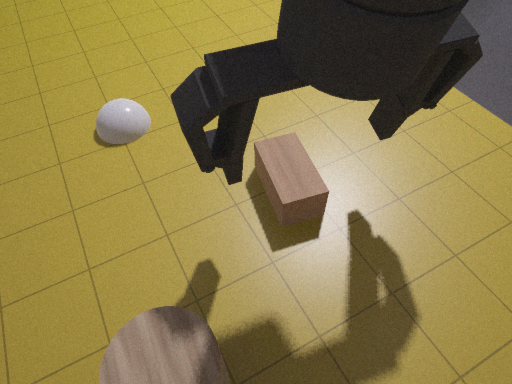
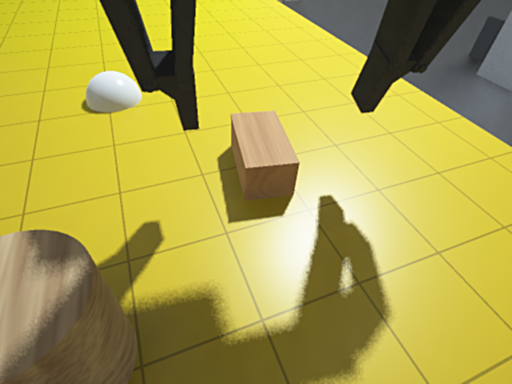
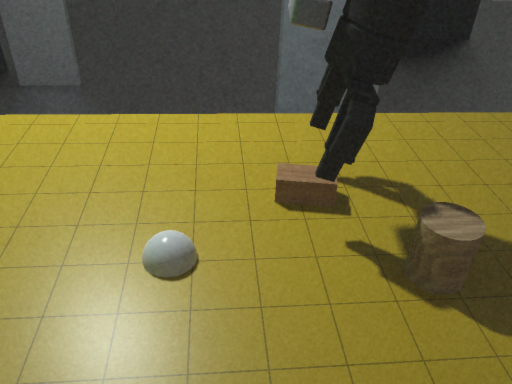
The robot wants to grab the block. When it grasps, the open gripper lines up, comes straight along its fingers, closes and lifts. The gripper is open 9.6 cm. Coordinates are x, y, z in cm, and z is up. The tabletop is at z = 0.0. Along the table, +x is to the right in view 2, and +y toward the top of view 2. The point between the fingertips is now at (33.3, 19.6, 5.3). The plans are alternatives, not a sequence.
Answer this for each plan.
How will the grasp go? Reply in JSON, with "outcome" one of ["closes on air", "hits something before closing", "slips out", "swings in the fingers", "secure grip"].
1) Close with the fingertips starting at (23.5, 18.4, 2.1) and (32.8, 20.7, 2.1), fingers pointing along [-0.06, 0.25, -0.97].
{"outcome": "hits something before closing"}
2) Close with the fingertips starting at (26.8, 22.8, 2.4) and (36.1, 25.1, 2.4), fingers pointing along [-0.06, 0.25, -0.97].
{"outcome": "secure grip"}
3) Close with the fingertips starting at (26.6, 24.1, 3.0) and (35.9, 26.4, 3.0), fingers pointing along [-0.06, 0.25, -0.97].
{"outcome": "closes on air"}
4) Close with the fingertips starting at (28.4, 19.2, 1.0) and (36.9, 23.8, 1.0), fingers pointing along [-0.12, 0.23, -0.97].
{"outcome": "secure grip"}
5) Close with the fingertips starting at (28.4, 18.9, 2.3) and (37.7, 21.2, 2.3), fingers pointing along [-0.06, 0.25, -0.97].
{"outcome": "secure grip"}
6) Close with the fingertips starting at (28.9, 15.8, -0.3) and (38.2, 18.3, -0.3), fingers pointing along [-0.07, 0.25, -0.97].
{"outcome": "hits something before closing"}
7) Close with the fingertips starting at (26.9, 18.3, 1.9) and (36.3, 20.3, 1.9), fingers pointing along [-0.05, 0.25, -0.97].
{"outcome": "secure grip"}
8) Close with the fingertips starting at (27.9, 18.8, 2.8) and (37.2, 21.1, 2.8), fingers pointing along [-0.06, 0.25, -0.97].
{"outcome": "secure grip"}
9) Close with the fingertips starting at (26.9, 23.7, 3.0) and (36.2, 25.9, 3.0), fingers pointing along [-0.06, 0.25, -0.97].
{"outcome": "closes on air"}
